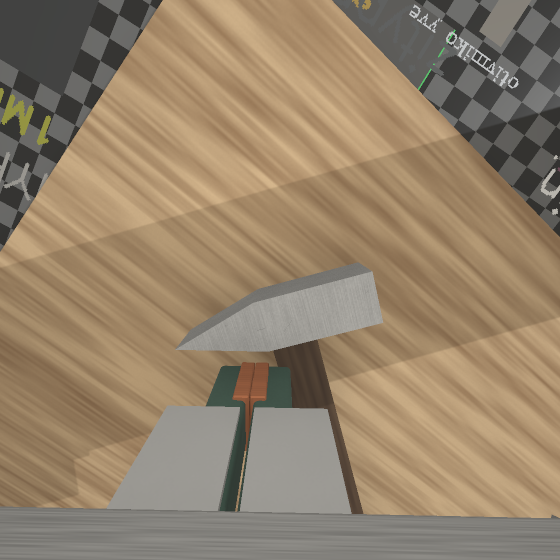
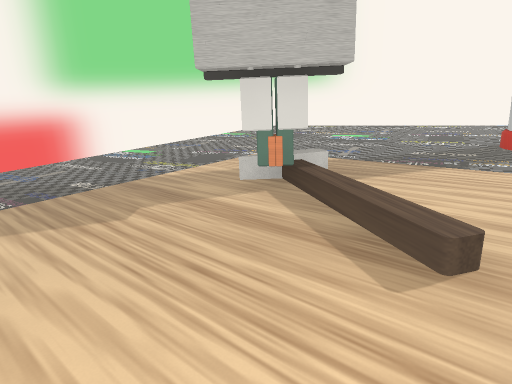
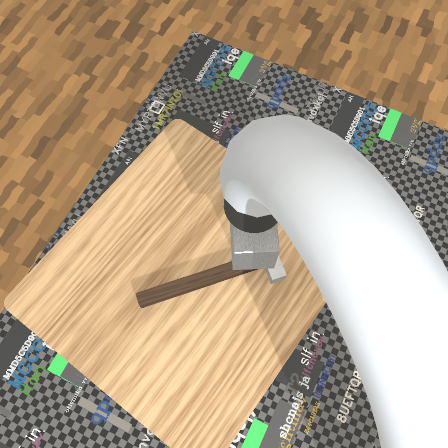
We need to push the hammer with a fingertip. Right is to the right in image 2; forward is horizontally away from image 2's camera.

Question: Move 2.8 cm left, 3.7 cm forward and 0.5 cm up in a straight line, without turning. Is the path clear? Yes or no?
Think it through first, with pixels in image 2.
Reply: Path of the gripper's tip: (275, 163) to (243, 152)
Height above the table: 1.7 cm to 2.2 cm
After 1.0 cm, a finger hits the hammer at (261, 158).
Answer: No
